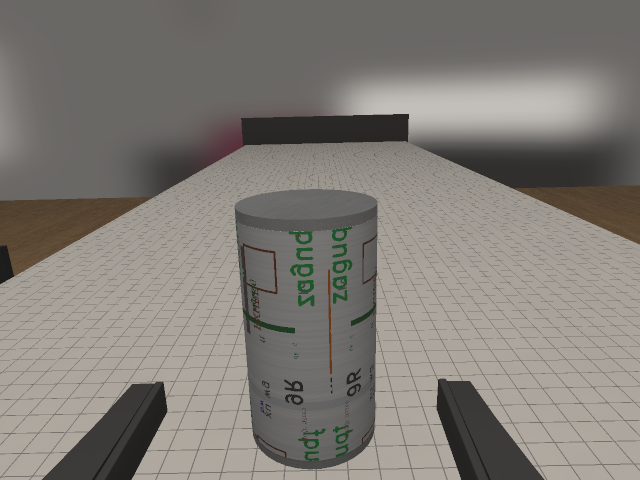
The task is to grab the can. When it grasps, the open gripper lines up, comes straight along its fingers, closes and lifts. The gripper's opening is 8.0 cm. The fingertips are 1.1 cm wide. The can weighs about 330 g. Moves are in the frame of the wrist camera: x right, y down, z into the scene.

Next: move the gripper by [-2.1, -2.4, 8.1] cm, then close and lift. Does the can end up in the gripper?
No
